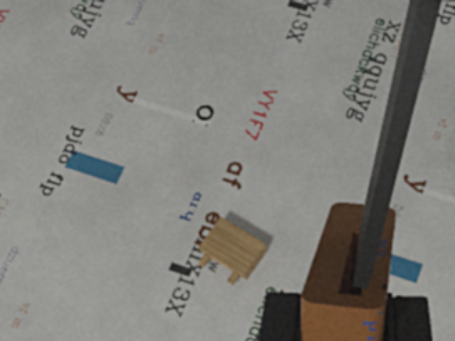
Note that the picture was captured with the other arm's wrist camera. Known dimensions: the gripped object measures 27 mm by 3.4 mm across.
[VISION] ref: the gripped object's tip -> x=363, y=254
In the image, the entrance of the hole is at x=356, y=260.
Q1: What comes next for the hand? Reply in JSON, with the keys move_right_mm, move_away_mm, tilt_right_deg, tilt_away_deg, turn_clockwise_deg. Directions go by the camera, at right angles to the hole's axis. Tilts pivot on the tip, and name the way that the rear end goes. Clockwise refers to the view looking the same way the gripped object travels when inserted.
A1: {"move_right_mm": -1.5, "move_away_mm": 3.6, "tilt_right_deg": -8, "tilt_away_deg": 2, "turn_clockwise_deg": 3}
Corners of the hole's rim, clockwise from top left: x=353, y=231, x=372, y=233, x=361, y=295, x=338, y=292
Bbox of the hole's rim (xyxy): [338, 231, 372, 295]
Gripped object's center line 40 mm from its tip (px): x=406, y=73
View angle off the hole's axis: 59°
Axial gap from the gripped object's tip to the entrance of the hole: 4.1 mm
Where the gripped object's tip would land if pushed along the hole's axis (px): x=362, y=269
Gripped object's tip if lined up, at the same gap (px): x=357, y=245
